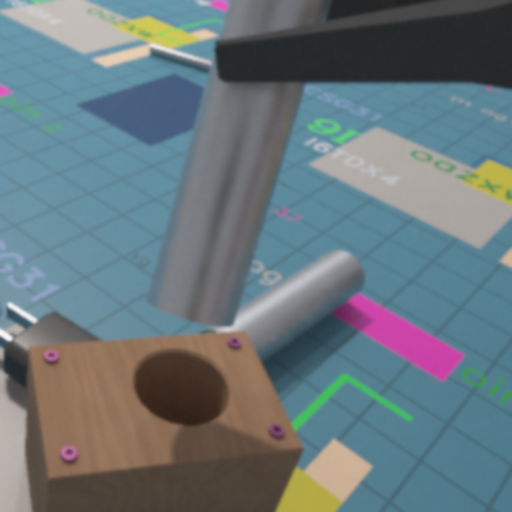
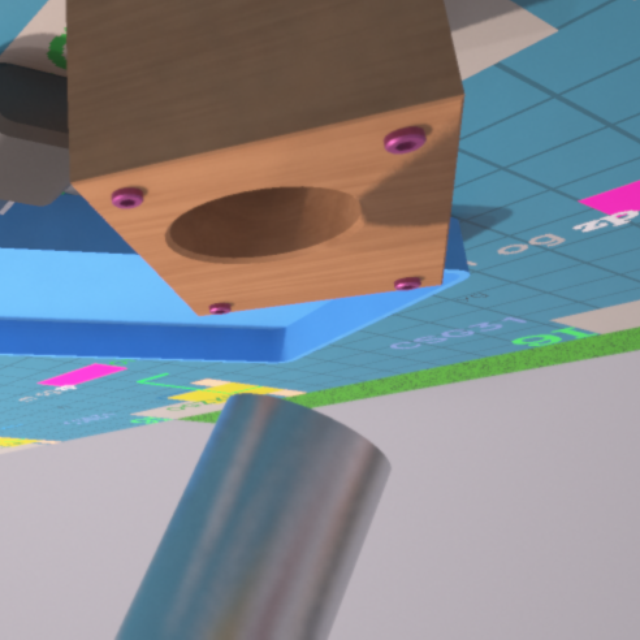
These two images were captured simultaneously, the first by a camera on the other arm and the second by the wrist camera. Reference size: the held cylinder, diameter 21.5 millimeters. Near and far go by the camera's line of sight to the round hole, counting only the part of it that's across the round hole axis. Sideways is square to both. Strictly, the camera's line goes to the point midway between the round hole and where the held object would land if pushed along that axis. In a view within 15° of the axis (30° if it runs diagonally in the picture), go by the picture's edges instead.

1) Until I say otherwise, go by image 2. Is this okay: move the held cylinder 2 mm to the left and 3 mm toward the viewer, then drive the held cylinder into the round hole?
No. Swing the held cylinder's back end 27° to the right and 13° away from the viewer, pivoting on its tip. Then make that move, and slide it straight in.
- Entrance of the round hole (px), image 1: [182, 385]
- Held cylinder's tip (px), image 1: [189, 311]
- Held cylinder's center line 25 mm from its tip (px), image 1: [219, 208]
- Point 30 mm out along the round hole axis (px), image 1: [203, 300]
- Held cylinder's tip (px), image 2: [304, 436]
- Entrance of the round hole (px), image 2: [262, 230]
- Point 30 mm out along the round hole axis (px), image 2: [287, 446]
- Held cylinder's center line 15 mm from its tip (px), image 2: [259, 541]
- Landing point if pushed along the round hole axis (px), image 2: [279, 237]
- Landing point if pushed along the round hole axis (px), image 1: [170, 391]
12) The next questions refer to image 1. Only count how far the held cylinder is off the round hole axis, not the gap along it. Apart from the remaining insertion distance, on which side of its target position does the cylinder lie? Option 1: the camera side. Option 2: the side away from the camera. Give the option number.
1
